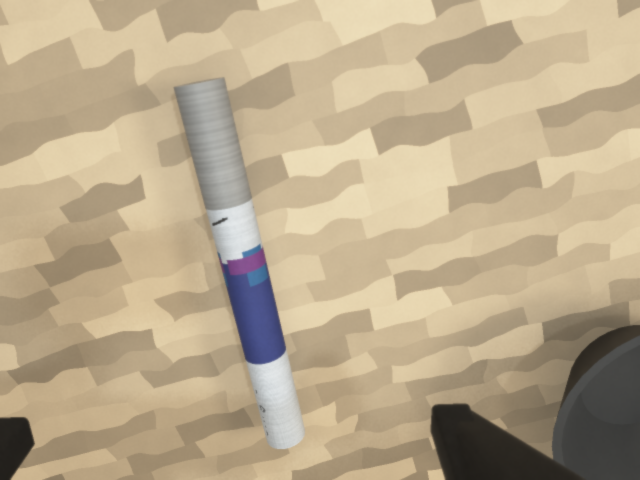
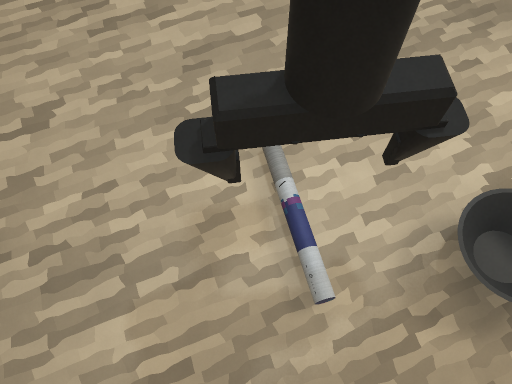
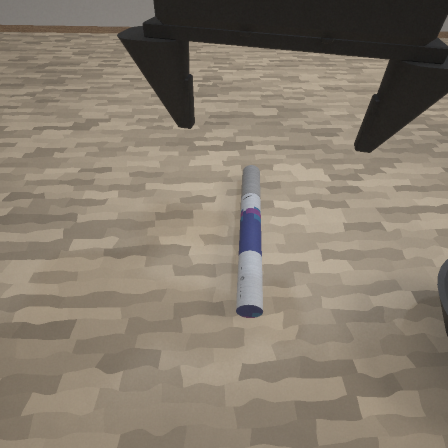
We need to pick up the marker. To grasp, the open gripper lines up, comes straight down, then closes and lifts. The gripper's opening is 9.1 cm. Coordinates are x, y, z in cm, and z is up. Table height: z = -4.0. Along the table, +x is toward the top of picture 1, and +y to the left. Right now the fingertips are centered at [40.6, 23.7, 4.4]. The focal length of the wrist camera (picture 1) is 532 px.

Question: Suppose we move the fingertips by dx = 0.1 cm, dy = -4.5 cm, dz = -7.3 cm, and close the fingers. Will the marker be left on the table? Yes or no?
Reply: Yes

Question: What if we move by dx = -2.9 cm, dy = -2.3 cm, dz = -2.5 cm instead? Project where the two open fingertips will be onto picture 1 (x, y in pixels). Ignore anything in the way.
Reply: [173, 453] and [485, 443]
